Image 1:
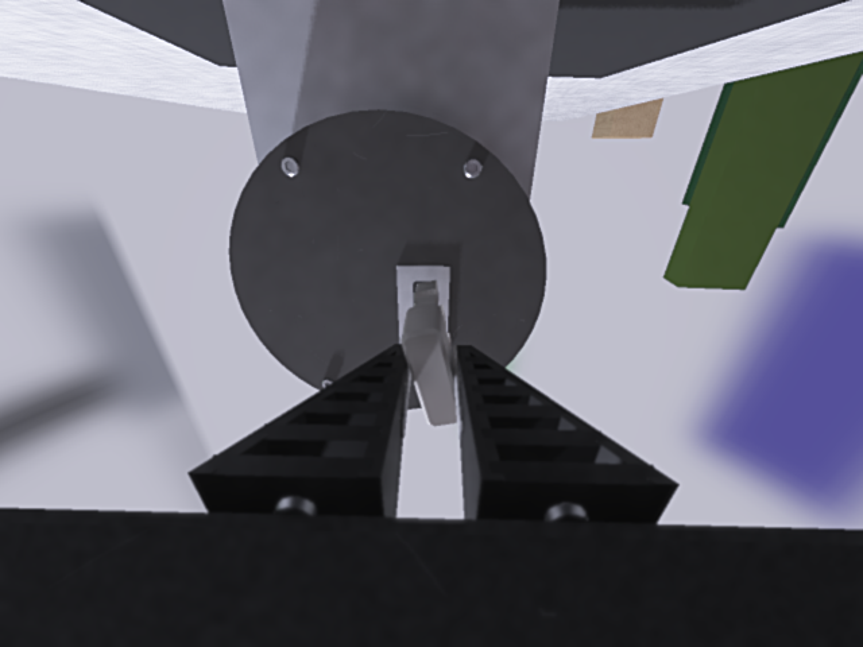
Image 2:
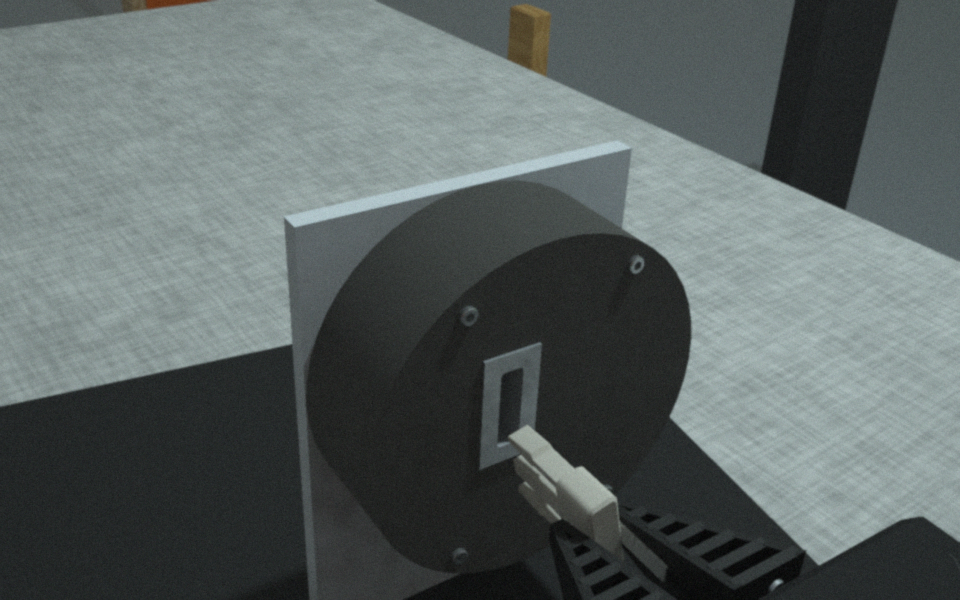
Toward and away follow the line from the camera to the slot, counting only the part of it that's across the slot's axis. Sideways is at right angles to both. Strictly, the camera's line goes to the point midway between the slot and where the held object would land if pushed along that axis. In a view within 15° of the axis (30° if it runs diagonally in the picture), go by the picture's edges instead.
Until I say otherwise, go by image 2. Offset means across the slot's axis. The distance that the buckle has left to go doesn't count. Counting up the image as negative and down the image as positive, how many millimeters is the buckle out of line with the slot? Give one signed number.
+8.9 mm
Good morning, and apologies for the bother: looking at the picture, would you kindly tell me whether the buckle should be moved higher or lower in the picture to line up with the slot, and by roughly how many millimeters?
Higher, by 8.9 mm
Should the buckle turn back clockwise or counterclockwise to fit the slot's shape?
clockwise
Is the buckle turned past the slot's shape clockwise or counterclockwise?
counterclockwise
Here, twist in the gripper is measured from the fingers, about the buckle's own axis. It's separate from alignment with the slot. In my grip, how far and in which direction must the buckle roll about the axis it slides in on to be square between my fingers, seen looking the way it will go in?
14° clockwise
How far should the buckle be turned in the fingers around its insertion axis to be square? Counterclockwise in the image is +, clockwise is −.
-14°
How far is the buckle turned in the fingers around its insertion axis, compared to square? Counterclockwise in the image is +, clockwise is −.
14°
